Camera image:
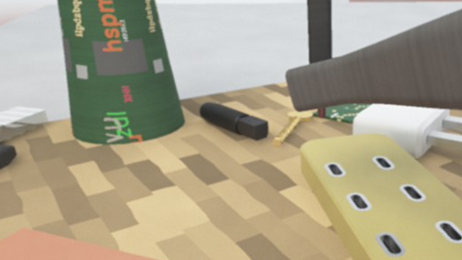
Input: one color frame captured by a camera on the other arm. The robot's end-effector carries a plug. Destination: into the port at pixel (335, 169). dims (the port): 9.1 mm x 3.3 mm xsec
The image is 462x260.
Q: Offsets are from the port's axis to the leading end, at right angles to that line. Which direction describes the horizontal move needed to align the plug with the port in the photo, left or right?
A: Right
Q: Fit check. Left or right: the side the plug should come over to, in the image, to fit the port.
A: Right
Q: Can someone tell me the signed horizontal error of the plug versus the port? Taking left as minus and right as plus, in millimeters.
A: -4 mm
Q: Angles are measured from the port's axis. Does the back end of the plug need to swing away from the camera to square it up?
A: No
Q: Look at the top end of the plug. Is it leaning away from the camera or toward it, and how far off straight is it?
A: Away from the camera, 3 degrees
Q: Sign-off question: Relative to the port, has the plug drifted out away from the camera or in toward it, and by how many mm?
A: In toward the camera, 5 mm
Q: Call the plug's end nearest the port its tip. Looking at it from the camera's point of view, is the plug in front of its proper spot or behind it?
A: front
